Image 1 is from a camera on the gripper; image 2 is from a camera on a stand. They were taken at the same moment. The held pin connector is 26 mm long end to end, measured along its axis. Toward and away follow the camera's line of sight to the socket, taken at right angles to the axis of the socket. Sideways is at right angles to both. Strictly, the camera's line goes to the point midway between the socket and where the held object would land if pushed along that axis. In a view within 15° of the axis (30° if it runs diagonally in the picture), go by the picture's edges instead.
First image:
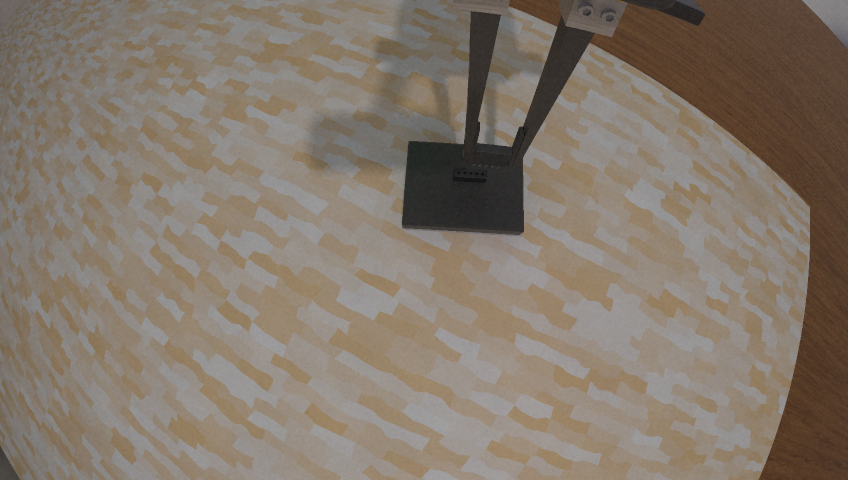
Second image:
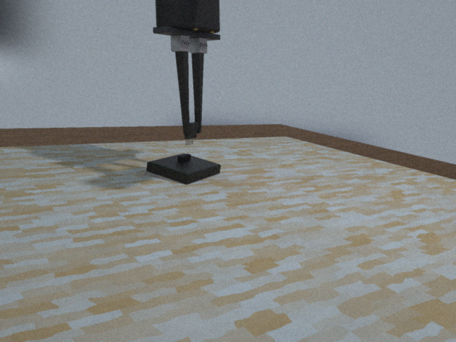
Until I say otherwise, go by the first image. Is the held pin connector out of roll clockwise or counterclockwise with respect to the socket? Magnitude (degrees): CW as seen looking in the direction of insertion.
1° clockwise

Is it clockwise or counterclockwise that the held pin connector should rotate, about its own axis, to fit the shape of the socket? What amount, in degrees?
1° counterclockwise

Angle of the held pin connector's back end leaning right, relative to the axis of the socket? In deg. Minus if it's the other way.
1
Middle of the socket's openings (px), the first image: (470, 173)
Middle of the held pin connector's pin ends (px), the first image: (485, 166)
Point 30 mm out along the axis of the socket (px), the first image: (478, 152)
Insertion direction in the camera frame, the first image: [-0.02, 0.18, 0.98]
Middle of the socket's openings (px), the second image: (184, 155)
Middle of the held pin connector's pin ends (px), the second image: (189, 144)
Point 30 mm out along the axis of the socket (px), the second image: (188, 129)
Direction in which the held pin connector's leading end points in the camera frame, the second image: [-0.20, 0.94, 0.28]
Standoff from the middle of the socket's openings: 11.2 mm
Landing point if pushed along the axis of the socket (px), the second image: (187, 154)
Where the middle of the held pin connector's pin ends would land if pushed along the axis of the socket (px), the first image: (482, 173)

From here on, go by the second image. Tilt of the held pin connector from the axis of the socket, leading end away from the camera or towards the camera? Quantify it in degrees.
1° away
